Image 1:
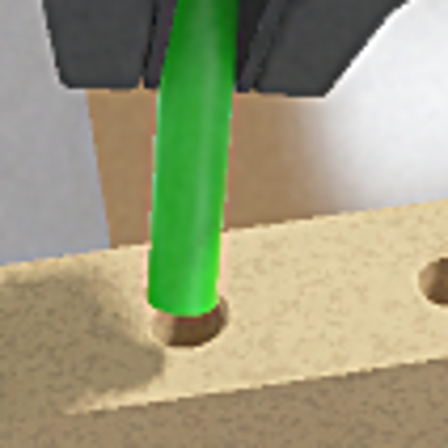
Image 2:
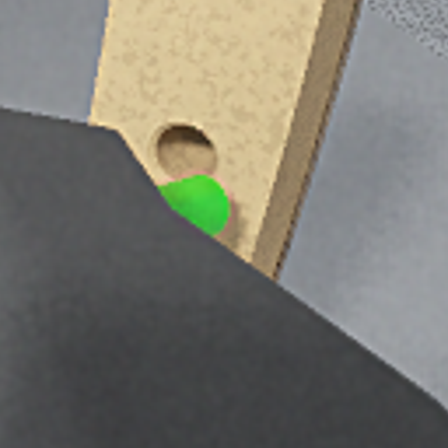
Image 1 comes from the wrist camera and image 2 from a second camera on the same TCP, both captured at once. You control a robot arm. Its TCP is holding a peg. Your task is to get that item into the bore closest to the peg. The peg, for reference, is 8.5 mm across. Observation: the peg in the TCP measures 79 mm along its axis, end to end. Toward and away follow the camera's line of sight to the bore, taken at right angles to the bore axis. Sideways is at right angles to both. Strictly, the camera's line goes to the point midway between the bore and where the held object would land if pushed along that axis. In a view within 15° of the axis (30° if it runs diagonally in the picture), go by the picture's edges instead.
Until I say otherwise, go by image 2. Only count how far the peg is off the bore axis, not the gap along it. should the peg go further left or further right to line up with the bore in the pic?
further left

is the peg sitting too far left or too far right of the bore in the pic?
too far right

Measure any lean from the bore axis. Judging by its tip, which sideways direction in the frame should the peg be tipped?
Left

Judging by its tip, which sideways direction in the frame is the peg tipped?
Right

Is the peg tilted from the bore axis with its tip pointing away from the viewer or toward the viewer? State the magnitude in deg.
away, 6.0°
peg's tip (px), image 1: (181, 299)
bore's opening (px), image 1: (186, 317)
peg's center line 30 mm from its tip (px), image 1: (197, 59)
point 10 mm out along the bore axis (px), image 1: (176, 260)
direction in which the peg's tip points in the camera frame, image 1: [-0.04, 0.91, 0.42]
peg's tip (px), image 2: (202, 206)
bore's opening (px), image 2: (183, 158)
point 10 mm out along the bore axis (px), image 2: (157, 190)
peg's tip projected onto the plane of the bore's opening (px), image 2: (225, 173)
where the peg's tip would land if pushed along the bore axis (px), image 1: (191, 354)

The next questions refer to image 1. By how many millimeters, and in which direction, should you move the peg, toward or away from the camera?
6.6 mm away from the camera

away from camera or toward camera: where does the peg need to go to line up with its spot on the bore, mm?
away from camera, 6.6 mm

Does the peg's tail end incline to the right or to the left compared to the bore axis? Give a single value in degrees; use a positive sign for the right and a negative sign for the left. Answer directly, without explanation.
12.7

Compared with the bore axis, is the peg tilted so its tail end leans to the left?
no
